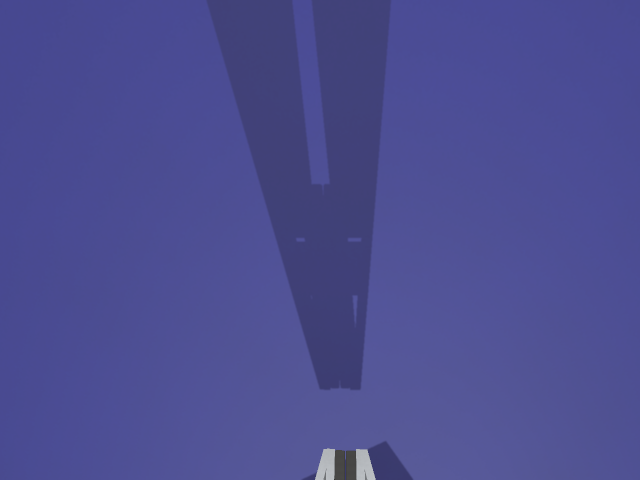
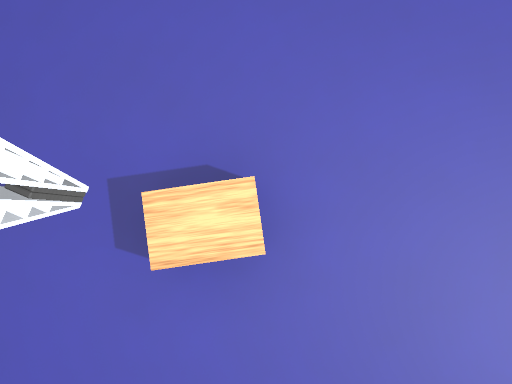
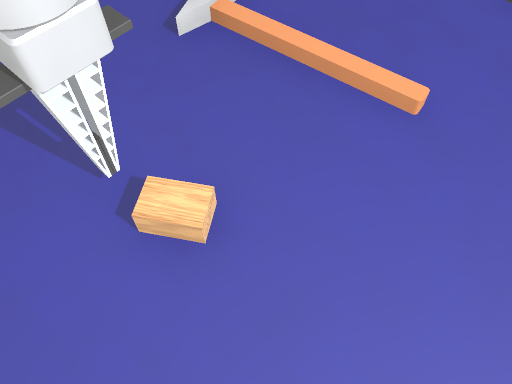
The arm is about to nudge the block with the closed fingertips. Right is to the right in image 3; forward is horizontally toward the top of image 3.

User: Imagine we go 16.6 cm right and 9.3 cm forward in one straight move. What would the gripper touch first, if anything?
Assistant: Nothing
